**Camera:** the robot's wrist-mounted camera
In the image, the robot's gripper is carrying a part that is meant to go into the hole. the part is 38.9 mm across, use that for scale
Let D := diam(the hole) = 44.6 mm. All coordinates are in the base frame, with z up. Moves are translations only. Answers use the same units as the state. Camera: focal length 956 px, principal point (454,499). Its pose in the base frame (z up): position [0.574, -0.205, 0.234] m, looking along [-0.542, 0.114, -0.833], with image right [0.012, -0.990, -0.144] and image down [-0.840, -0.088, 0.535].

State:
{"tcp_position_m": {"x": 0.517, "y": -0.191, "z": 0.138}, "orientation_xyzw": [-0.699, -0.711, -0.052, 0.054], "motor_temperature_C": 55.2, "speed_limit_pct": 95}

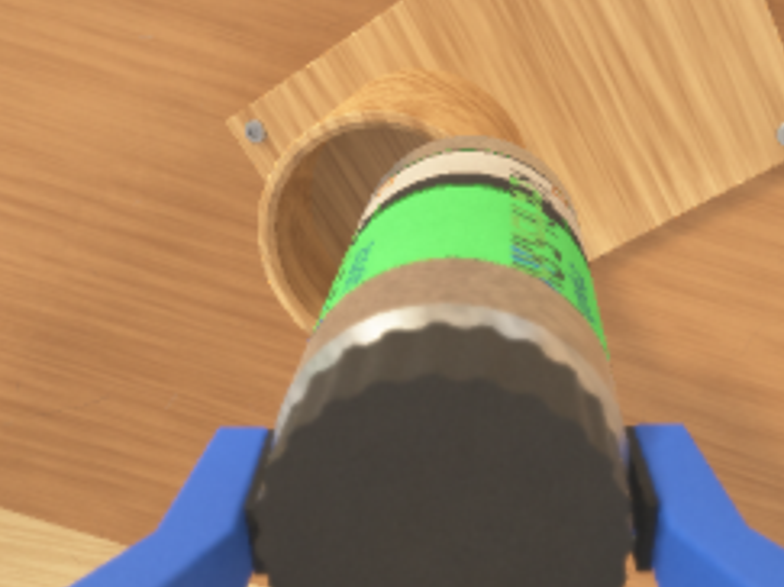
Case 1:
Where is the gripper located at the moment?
{"x": 0.517, "y": -0.191, "z": 0.138}
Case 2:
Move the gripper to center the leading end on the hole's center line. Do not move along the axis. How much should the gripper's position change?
{"x": -0.006, "y": 0.019, "z": 0.000}
